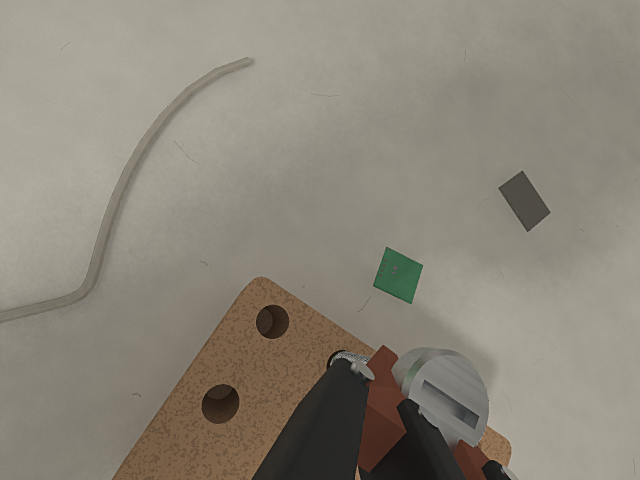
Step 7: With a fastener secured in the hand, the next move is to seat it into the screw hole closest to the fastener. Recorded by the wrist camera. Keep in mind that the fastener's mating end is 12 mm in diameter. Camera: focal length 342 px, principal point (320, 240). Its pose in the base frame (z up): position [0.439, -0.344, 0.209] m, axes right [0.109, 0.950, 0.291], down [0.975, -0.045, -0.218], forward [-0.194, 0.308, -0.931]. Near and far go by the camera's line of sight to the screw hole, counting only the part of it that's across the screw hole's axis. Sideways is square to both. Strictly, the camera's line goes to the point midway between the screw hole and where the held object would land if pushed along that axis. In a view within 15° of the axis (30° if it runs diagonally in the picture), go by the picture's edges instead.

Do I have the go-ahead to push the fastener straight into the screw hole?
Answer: Yes. It's lined up and straight, so guide it straight in.
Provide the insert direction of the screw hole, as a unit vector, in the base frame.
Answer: [0.00, 0.00, -1.00]
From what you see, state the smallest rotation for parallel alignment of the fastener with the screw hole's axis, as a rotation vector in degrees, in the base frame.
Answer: [0, 0, 0]
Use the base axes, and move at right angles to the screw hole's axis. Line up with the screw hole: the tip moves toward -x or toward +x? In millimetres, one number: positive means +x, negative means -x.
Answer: 0.2
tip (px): (343, 366)
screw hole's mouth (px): (341, 366)
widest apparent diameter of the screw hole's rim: 34 px
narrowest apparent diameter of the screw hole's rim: 30 px
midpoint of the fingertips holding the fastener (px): (400, 379)
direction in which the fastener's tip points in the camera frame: [-0.29, 0.22, 0.93]
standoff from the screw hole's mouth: 1.3 mm
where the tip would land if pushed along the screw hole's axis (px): (342, 366)
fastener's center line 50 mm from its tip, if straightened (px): (412, 391)
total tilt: 0°
